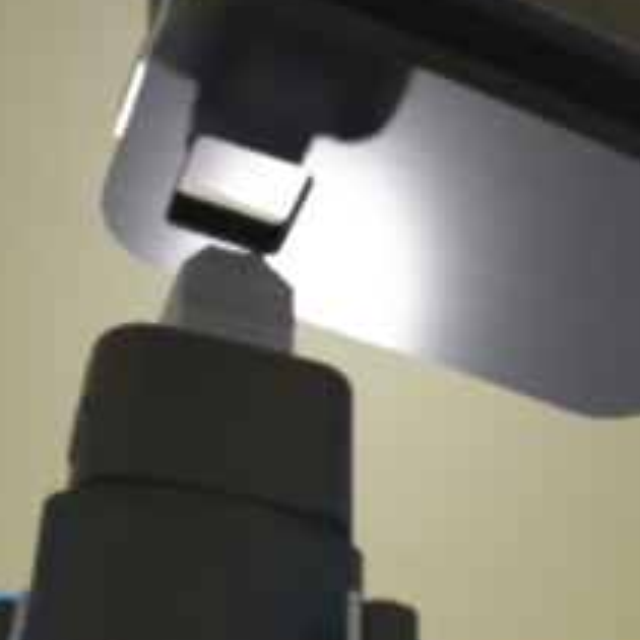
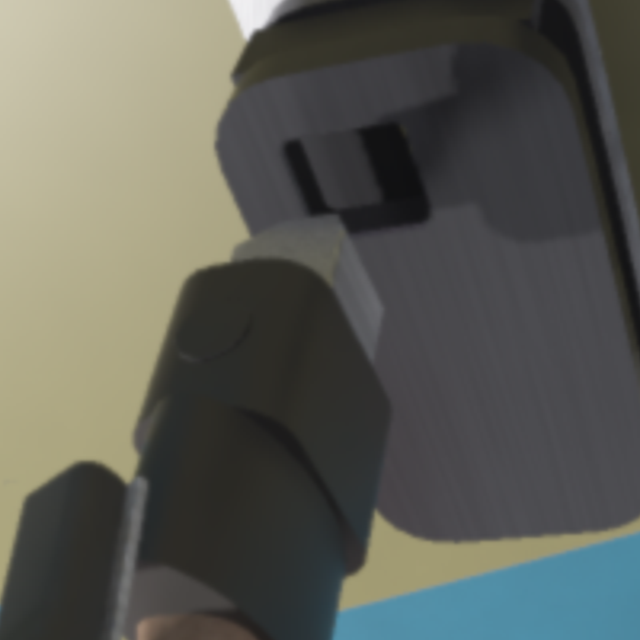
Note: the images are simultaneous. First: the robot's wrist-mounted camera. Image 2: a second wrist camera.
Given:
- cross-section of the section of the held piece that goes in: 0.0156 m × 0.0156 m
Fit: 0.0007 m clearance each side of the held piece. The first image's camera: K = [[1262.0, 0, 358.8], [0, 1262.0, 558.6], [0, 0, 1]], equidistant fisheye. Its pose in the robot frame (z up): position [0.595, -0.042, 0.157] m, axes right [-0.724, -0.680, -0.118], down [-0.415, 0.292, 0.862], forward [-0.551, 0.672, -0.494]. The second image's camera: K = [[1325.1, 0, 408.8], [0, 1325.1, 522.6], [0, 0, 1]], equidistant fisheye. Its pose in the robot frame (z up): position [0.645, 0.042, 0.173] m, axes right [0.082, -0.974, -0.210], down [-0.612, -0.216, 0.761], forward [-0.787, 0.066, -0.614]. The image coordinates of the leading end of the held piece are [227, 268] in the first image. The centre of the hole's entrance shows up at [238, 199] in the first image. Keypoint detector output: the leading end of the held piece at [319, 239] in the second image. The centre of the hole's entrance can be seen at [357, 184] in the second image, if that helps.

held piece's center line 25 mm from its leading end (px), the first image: [215, 413]
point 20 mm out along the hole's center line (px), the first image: [214, 298]
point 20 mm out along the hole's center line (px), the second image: [330, 275]
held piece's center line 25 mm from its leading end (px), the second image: [282, 382]
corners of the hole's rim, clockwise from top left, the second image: [279, 144], [398, 122], [433, 223], [319, 241]
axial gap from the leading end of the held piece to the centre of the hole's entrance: 10 mm
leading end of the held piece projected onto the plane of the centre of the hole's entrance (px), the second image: [332, 197]
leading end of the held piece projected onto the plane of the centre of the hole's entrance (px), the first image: [238, 222]
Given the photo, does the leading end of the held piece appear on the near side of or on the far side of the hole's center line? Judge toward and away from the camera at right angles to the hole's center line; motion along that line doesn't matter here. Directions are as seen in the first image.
far side
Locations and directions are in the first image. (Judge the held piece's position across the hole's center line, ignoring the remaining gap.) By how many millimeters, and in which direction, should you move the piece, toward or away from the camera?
4 mm toward the camera
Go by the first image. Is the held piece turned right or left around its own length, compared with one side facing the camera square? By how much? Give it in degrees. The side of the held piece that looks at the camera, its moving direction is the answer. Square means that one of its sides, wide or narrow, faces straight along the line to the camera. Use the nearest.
13° right
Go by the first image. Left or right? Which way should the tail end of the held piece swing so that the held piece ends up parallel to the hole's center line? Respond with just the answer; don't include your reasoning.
left
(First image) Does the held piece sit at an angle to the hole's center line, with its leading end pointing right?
no
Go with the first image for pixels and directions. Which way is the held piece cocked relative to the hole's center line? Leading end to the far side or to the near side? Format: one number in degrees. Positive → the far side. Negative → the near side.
-2
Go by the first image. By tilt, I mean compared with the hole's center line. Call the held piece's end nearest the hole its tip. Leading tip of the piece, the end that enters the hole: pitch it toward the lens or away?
Away
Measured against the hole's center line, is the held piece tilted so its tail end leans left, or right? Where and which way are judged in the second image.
right
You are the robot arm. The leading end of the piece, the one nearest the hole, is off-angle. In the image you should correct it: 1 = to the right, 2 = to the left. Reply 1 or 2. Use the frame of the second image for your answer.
1
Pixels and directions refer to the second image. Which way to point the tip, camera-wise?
Away from the camera.
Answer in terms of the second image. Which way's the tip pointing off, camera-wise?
Toward the camera.
